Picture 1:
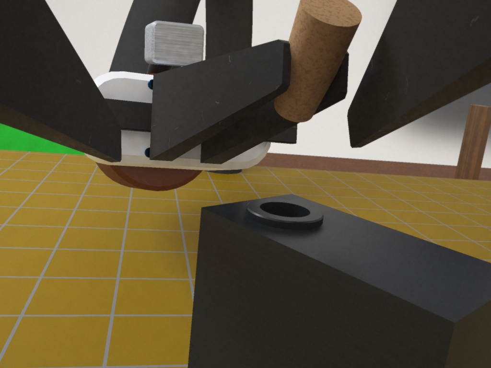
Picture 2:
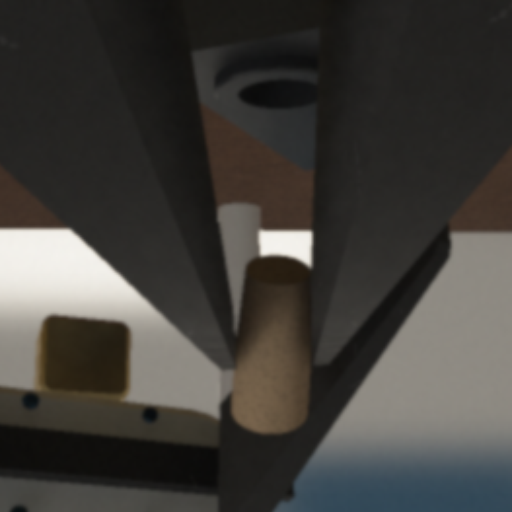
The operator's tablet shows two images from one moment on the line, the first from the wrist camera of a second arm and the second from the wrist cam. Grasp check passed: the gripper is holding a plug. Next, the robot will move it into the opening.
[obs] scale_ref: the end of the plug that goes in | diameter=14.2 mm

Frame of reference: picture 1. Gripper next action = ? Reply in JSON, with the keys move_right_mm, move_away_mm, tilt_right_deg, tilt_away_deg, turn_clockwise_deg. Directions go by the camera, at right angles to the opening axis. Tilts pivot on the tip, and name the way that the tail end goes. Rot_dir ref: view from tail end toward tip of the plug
{"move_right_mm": 1.1, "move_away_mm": 0.8, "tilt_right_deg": -11, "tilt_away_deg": 34, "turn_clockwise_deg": 0}
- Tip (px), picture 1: (293, 108)
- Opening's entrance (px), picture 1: (284, 209)
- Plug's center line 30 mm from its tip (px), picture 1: (330, 10)
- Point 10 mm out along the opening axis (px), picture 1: (289, 176)
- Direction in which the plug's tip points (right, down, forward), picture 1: [-0.21, 0.64, 0.73]
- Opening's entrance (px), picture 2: (281, 94)
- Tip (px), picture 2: (278, 269)
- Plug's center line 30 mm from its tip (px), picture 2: (269, 406)
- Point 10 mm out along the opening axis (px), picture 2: (283, 154)
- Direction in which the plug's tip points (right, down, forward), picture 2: [0.07, -0.79, -0.61]
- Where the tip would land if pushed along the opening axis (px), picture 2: (273, 95)
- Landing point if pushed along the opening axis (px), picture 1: (281, 209)
